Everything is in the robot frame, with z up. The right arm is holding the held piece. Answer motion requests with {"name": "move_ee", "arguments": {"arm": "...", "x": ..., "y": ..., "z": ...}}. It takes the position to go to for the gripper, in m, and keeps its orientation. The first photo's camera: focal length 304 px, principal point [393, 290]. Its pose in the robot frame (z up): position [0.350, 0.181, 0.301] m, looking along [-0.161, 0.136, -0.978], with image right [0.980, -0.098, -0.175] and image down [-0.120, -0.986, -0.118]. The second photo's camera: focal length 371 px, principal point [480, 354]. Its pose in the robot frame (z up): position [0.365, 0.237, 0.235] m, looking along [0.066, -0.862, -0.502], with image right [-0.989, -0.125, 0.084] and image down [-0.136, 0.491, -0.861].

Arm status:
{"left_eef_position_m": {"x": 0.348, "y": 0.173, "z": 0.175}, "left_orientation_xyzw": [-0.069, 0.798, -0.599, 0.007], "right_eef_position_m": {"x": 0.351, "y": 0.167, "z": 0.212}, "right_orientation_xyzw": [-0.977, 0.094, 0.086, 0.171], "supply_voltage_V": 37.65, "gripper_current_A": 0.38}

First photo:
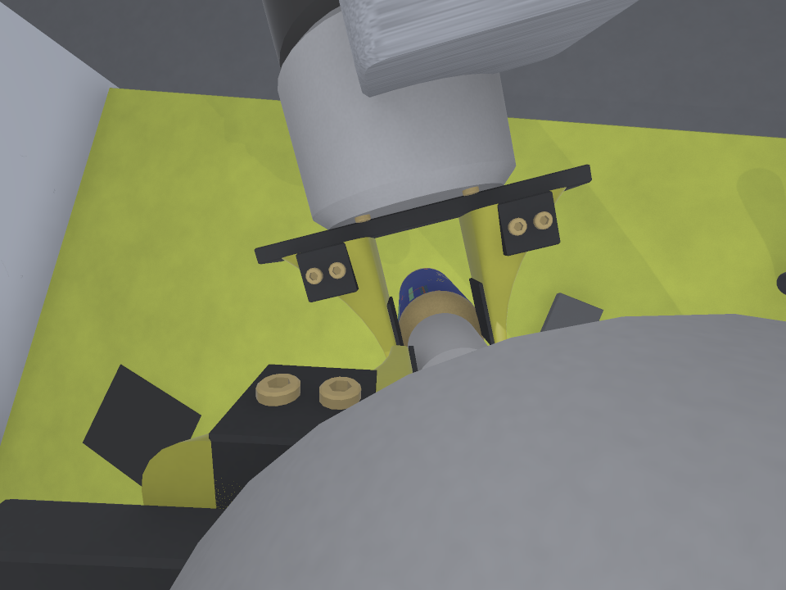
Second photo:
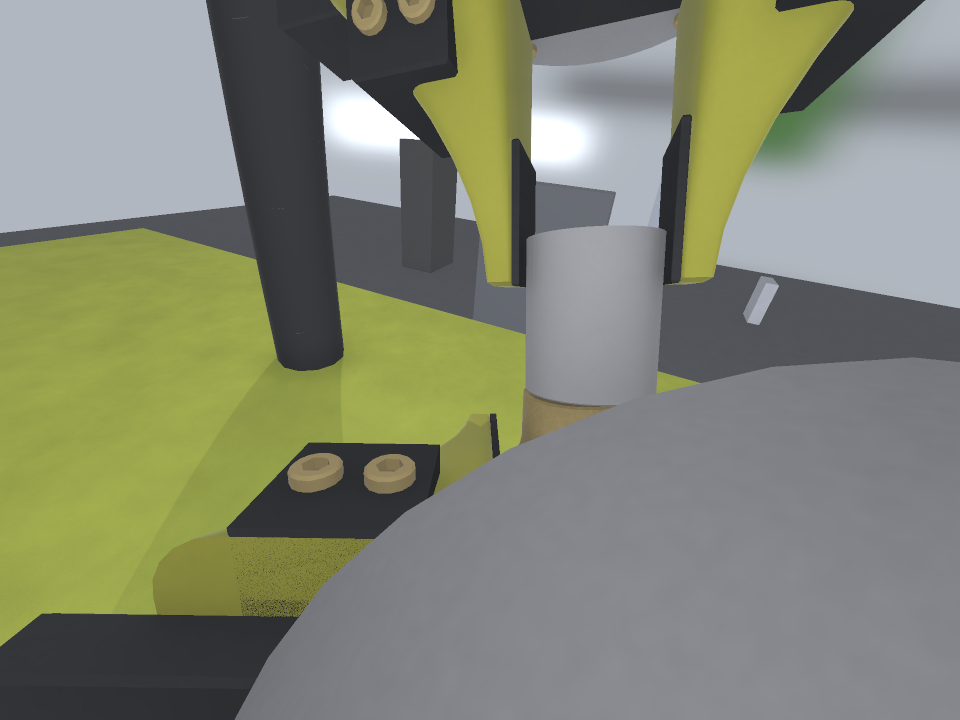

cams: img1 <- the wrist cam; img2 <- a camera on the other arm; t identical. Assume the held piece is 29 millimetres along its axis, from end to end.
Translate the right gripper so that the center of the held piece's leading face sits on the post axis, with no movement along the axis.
{"name": "move_ee", "arguments": {"arm": "right", "x": 0.353, "y": 0.161, "z": 0.210}}
